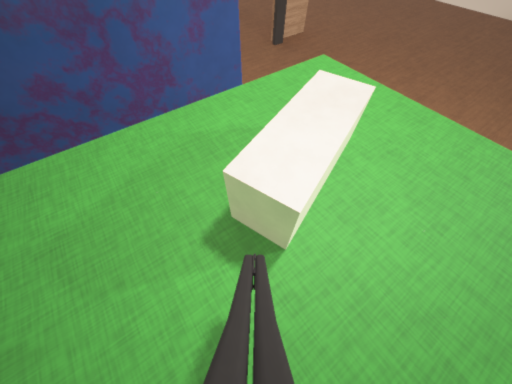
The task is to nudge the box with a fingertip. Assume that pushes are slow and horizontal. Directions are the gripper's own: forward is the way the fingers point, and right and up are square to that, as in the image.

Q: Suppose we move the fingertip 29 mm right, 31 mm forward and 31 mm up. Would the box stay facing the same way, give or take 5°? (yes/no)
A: yes
